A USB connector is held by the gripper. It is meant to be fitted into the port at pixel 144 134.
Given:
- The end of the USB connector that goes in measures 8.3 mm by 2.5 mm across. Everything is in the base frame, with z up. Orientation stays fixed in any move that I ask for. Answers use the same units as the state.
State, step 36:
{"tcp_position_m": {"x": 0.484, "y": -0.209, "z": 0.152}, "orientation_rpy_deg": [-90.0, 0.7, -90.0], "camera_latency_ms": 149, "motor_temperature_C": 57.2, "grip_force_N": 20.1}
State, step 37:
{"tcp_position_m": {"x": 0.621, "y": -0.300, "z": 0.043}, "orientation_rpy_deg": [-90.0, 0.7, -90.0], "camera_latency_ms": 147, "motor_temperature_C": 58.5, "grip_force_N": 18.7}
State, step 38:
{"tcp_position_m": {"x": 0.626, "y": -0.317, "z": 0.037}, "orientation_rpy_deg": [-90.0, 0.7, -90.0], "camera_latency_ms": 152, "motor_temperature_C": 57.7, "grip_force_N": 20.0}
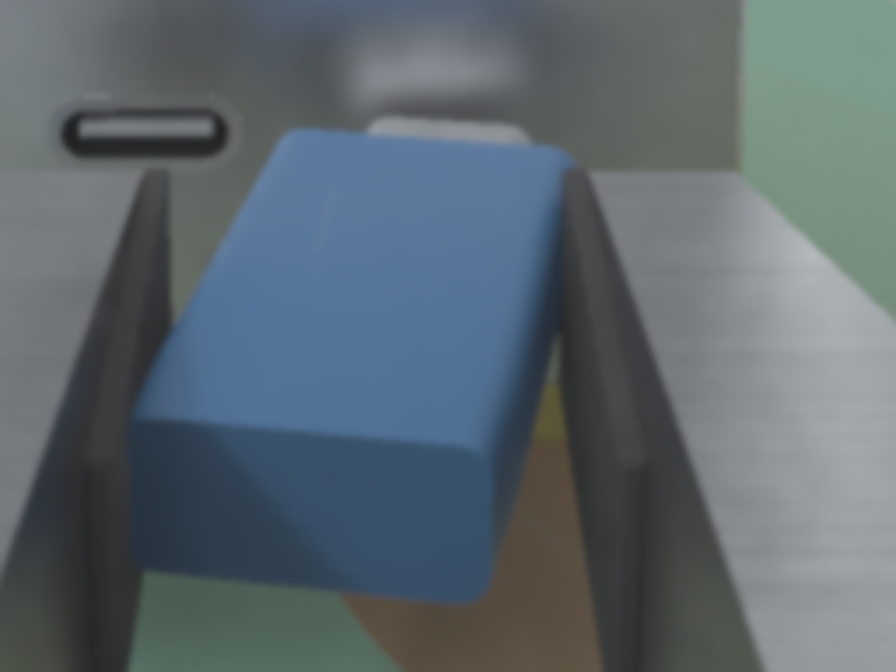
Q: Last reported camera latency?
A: 152 ms
